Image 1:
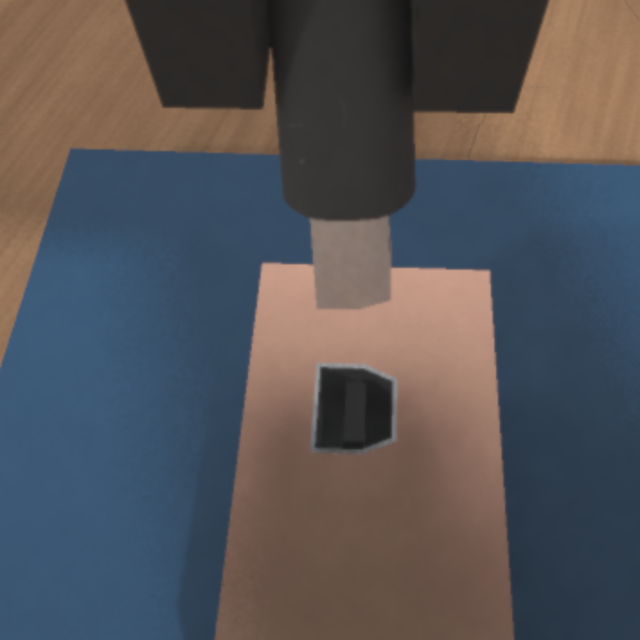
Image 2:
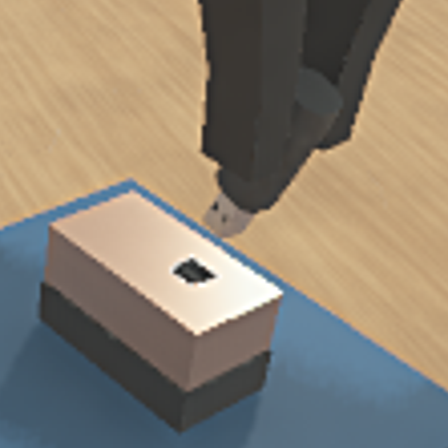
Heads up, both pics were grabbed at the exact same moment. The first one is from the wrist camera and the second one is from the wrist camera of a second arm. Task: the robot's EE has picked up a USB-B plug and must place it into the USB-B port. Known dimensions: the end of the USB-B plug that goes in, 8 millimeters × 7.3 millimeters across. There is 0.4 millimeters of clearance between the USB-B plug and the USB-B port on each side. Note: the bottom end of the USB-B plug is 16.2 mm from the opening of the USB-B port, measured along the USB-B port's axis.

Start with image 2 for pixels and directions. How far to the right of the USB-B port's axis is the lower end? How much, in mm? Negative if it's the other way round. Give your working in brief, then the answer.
Lower end at (220, 224), USB-B port at (193, 272)
Gap along the axis ≈ 16.2 mm
Pushed straight in, it lands at (209, 283)
Its miss has a component of 17.8 px to the right
Scale that way ≈ 4.38 px/mm
Offset = 17.8 / 4.38 = 4.1 mm
Answer: +4.1
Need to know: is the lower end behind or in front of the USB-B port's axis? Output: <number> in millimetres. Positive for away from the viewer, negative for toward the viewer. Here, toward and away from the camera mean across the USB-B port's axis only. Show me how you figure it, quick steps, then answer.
Image 2: lower end at (220, 224), USB-B port at (193, 272)
Image 1: lower end at (355, 283), USB-B port at (355, 407)
Let g be the gap along the axis, d the offset away from image 2's camera, and s the offset to the right in image 2
s ≈ 4.0 mm
In image 2 it looks 11.4 mm out along the axis: 0.82 g + 0.57 d = 11.4
In image 1 it looks 11.4 mm out along the axis: 0.42 g - 0.54 d + 0.73 s = 11.4
Solving: g = 16.1 mm, d = -3.2 mm
Answer: -3.2
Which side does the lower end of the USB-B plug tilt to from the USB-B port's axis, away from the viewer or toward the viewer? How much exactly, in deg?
away, 11°
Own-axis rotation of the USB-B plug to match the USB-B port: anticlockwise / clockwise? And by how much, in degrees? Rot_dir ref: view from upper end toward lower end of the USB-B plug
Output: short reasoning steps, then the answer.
Across its lower end, its midline runs from (209, 211) to (231, 237)
Matched to the USB-B port, that would run from (209, 211) to (231, 238)
So it's rolled about 1° anticlockwise
Answer: clockwise, 1°
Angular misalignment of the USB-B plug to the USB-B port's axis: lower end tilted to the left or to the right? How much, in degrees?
left, 18°
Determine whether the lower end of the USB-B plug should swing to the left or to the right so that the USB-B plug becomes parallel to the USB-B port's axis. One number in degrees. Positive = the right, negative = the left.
+18
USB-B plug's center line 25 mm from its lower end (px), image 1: (343, 61)
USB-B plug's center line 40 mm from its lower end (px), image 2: (307, 97)
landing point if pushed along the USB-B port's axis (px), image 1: (355, 361)
